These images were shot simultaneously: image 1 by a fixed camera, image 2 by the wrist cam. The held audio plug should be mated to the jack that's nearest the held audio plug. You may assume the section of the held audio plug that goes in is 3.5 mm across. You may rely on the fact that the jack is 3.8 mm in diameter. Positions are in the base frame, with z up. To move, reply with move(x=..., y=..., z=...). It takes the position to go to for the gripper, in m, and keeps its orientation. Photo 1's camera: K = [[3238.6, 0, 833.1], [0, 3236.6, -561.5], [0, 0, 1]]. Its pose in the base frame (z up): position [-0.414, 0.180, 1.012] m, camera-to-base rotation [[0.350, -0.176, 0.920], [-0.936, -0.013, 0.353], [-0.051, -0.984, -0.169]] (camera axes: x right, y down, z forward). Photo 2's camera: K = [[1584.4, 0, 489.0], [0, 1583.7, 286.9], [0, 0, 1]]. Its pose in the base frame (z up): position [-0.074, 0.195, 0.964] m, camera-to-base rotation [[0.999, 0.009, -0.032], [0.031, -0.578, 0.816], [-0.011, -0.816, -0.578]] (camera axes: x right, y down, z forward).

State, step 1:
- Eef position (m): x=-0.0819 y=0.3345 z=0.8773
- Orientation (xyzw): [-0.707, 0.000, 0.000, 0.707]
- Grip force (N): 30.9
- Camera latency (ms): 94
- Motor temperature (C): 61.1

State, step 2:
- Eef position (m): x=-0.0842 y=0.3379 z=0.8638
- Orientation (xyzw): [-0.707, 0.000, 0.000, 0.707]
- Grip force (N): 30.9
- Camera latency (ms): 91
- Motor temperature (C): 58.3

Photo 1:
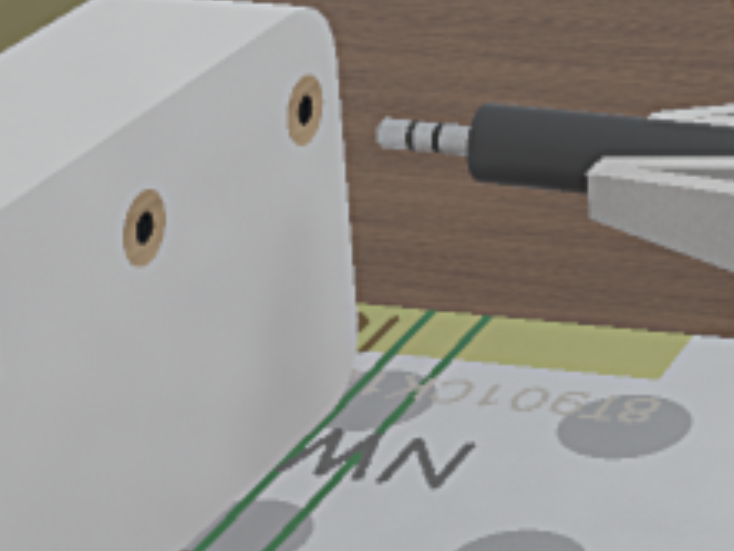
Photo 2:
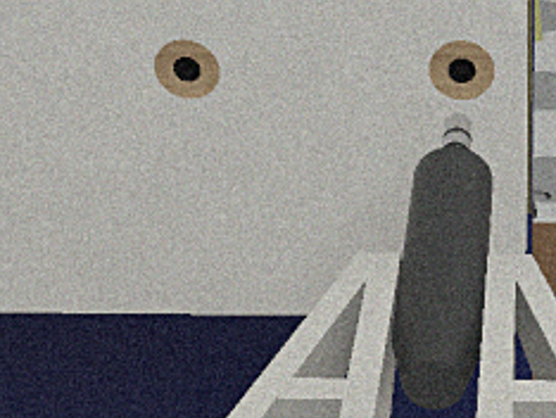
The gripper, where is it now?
x=-0.0842 y=0.3379 z=0.8638
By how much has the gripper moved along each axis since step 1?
x=-0.0023 y=0.0034 z=-0.0135
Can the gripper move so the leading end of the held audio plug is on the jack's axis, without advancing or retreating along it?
move(x=-0.0842, y=0.3379, z=0.8658)
